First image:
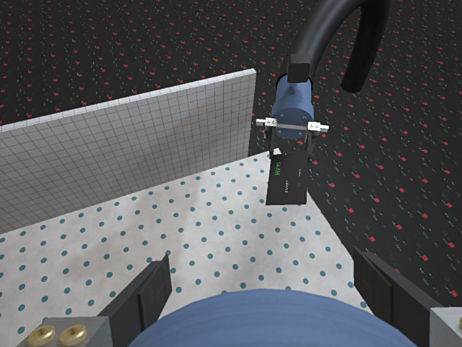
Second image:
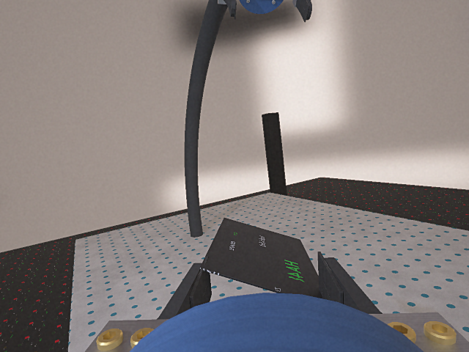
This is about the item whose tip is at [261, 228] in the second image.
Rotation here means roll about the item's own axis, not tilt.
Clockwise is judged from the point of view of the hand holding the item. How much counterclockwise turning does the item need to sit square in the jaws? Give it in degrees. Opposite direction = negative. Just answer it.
+19.4

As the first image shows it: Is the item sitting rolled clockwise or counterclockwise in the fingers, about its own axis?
counterclockwise

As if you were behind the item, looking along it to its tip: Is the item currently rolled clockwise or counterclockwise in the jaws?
clockwise
